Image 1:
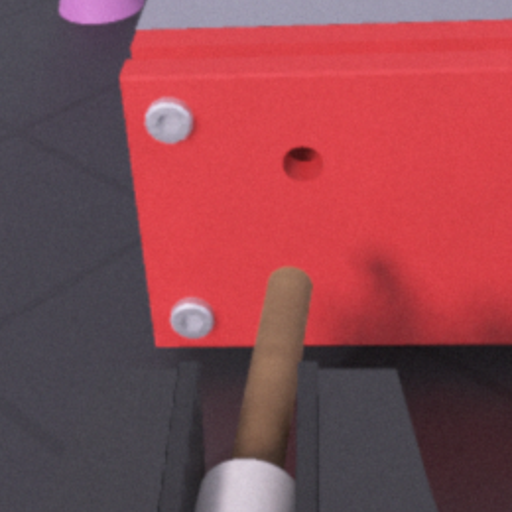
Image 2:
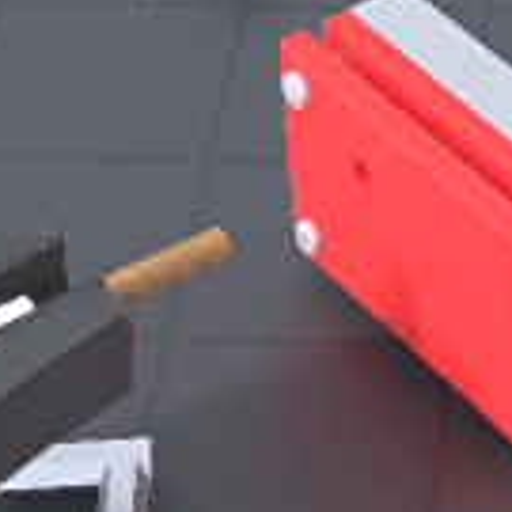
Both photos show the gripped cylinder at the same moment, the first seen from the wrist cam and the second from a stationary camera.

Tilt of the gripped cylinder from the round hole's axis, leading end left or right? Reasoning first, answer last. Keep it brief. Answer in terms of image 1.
Leading end at (290, 285)
30 mm back along its center line: (249, 503)
If it were straight, that would be at (268, 502)
The difference has a component of 18.4 px left
At about 11.9 px/mm, that's 18.4 / 11.9 = 1.5 mm
Its back end leans asin(1.5 / 30) = 3° that way, so its leading end points right
=> Right
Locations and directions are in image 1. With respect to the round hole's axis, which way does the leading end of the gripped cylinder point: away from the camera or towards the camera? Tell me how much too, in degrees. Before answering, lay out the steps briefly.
If it were straight, the gripped cylinder would be seen about 37° from end-on
It's seen about 38° from end-on
Its back end leans 38 - 37 = 1° away from the camera, so its leading end points towards the camera
=> Towards, 1 deg
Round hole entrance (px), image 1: (302, 164)
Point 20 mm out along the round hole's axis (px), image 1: (293, 262)
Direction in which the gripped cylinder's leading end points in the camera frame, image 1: [0.11, -0.46, 0.88]
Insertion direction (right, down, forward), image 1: [0.06, -0.46, 0.89]
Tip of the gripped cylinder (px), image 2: (223, 242)
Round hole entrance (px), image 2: (362, 174)
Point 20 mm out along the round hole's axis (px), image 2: (247, 230)
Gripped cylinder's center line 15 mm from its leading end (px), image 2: (128, 284)
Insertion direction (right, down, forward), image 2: [0.73, -0.37, 0.58]
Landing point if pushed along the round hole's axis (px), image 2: (362, 174)
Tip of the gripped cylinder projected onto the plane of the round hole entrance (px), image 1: (302, 164)
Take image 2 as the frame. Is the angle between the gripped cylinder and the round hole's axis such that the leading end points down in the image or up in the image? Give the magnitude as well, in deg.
Down, 2 deg
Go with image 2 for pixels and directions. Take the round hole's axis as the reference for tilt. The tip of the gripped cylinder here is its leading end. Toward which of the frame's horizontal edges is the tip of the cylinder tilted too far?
Toward the bottom edge
